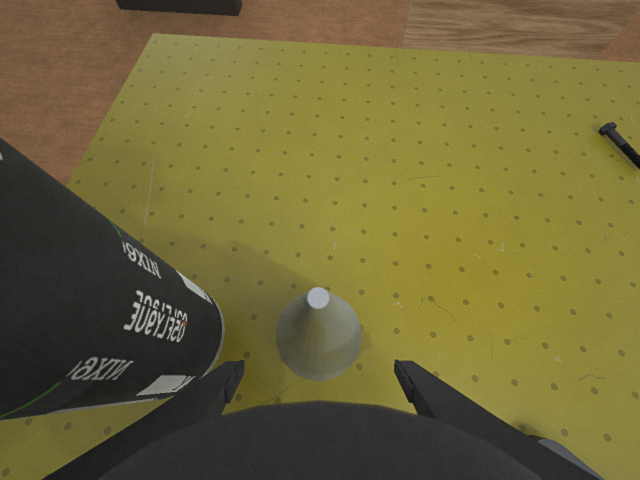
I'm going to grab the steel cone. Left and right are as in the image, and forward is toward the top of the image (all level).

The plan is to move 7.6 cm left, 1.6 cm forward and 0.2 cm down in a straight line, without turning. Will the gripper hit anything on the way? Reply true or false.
true
